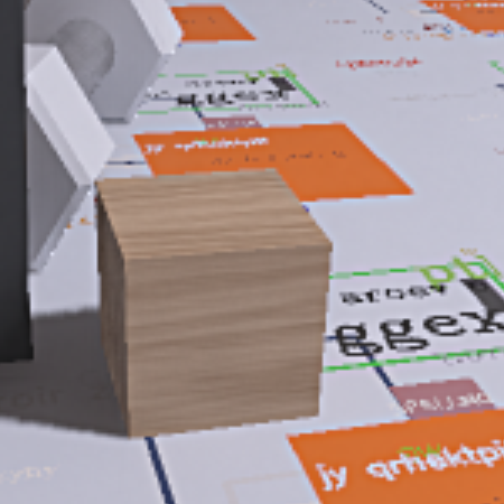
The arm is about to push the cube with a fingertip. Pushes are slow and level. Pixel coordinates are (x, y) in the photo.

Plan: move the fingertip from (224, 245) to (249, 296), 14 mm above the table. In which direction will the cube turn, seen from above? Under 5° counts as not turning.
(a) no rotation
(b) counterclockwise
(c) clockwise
c
